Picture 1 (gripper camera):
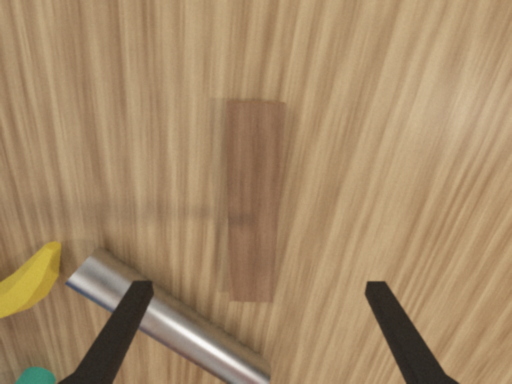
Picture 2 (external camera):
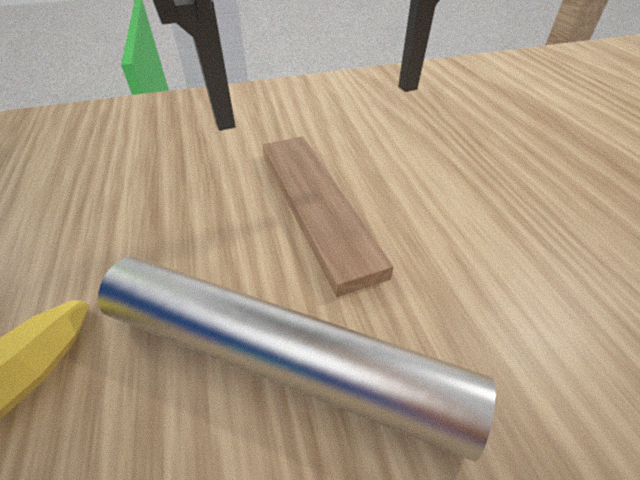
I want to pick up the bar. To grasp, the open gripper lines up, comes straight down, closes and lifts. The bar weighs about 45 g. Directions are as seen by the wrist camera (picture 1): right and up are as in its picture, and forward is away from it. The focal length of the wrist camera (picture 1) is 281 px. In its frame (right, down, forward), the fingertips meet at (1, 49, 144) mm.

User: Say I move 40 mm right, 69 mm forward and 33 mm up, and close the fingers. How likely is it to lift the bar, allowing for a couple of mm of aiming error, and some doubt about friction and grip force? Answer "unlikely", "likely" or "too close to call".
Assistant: unlikely

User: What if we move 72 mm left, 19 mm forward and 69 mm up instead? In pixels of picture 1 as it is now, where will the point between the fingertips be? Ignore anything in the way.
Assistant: (134, 158)

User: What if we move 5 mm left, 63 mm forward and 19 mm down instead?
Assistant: (251, 284)

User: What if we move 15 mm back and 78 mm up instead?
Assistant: (259, 129)

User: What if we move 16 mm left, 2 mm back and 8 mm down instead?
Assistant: (227, 304)
